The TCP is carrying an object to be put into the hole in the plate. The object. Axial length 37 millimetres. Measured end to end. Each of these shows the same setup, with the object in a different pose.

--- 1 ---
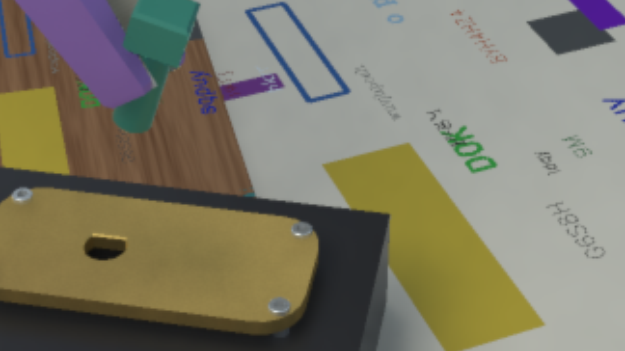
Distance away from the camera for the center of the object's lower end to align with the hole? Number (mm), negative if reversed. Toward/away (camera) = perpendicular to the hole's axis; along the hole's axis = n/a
-12
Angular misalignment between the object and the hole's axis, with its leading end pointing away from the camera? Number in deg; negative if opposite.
5.8
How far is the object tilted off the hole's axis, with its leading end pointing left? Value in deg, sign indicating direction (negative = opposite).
17.0
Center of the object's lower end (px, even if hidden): [131, 121]
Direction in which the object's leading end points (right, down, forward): [-0.31, 0.72, 0.61]

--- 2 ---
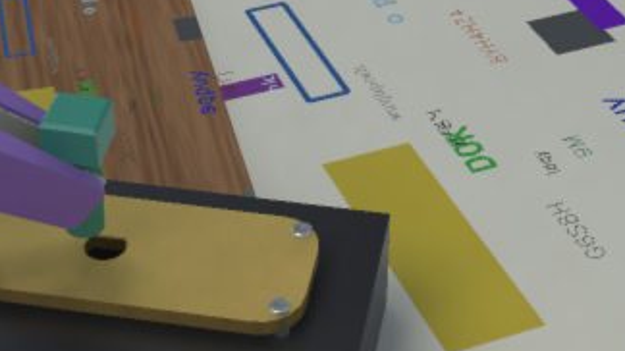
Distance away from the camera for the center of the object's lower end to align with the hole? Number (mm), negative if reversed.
1
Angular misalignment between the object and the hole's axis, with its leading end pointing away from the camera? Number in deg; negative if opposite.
1.2
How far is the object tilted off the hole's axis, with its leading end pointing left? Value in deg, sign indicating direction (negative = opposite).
1.8
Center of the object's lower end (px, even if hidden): [85, 227]
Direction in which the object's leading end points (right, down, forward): [-0.04, 0.78, 0.62]

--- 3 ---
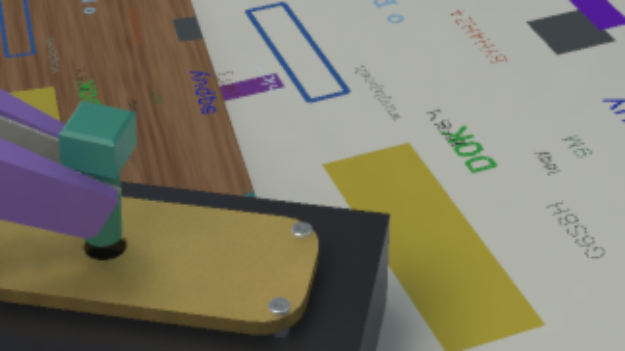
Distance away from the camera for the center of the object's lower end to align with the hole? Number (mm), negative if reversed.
0
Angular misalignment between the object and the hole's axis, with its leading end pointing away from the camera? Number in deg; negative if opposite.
1.2
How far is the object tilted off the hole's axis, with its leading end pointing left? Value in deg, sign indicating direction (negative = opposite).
3.0
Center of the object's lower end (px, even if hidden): [102, 235]
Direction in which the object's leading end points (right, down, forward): [-0.06, 0.78, 0.62]

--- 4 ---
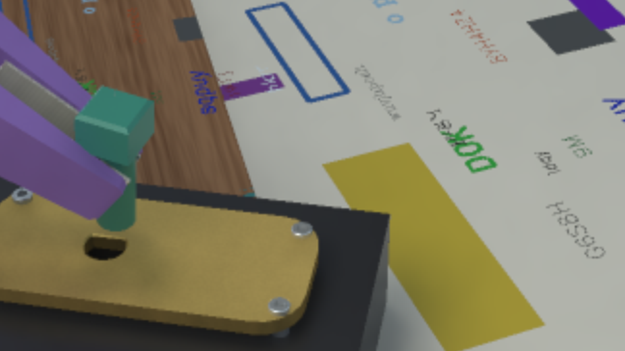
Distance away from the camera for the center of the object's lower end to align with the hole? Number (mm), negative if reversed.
-2
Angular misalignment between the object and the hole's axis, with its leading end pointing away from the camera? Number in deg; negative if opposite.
2.9
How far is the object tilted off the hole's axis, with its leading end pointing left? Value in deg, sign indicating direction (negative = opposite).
3.7
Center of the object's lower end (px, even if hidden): [116, 219]
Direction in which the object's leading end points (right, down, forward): [-0.08, 0.76, 0.64]

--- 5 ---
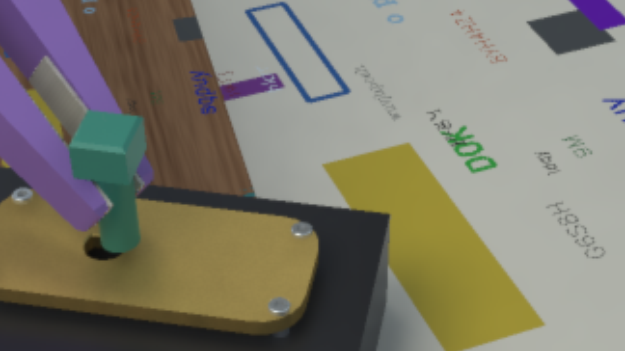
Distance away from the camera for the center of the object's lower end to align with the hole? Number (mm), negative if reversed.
2
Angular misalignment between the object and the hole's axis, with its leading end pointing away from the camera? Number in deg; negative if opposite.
1.6
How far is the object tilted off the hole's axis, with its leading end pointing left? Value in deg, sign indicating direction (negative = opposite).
-1.3
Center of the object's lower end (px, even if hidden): [121, 241]
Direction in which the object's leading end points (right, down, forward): [0.01, 0.77, 0.64]

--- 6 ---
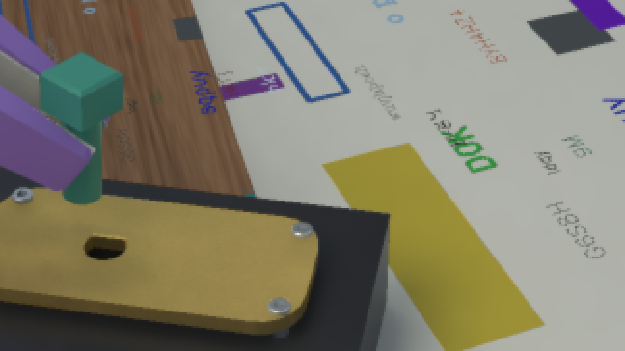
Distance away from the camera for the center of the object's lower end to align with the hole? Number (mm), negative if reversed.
-4
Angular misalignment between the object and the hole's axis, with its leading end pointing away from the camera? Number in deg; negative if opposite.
-1.6
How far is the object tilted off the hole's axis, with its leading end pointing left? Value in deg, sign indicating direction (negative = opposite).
5.2
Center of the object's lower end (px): [82, 194]
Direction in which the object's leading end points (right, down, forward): [-0.09, 0.81, 0.57]

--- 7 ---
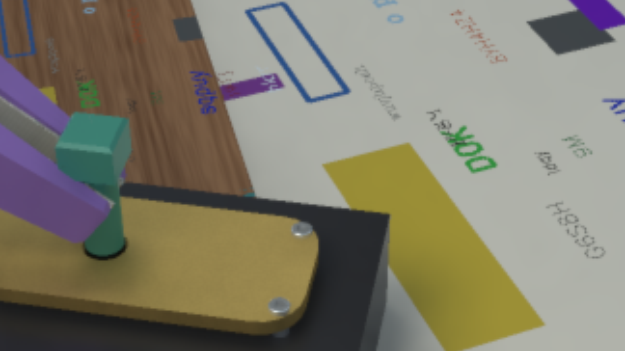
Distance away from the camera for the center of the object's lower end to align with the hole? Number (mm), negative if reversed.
0
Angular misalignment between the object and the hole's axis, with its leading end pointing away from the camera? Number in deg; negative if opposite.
0.0
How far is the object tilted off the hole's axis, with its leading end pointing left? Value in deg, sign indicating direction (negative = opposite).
0.0
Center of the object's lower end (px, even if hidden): [105, 244]
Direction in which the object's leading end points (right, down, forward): [-0.01, 0.79, 0.61]

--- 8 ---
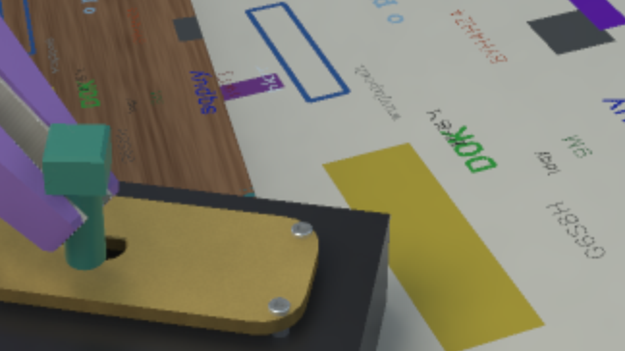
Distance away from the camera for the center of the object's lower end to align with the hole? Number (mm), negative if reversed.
12
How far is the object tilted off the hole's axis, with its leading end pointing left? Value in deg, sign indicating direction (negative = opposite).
1.9
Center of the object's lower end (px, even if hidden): [86, 258]
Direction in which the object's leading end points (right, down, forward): [-0.04, 0.79, 0.61]
